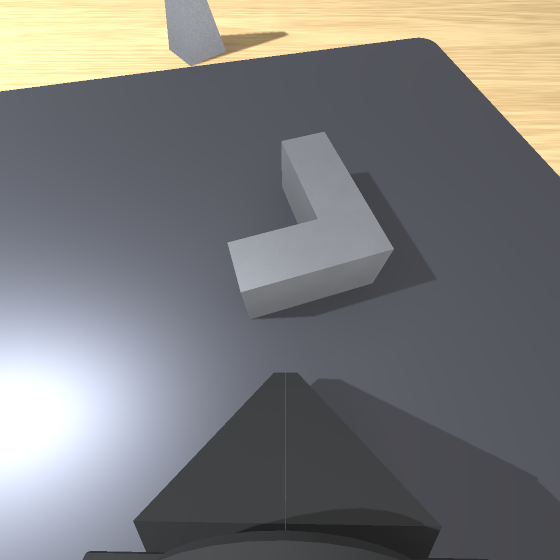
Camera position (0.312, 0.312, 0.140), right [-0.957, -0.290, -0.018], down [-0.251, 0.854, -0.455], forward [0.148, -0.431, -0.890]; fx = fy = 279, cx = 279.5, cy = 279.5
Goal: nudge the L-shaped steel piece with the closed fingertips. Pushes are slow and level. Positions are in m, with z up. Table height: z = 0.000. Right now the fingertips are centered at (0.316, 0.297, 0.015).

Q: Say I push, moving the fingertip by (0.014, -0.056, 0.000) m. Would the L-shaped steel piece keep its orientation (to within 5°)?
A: No.

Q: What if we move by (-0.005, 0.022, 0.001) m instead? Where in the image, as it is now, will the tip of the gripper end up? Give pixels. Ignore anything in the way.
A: (282, 444)
